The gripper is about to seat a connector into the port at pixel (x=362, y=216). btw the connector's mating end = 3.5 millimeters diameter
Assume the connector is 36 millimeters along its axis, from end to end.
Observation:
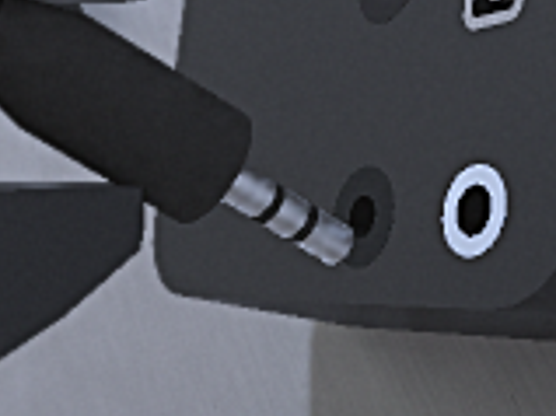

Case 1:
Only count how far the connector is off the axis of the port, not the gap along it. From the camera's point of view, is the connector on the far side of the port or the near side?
The near side

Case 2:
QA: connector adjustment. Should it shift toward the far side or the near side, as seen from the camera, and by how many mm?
Far side, 7.9 mm

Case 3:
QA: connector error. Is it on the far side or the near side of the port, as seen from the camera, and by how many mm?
Near side, 7.9 mm

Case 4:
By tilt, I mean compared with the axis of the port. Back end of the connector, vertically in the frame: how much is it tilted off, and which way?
17.8°, up

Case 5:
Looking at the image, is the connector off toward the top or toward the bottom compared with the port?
It's off toward the bottom of the image.

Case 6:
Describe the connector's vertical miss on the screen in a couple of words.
Too far down
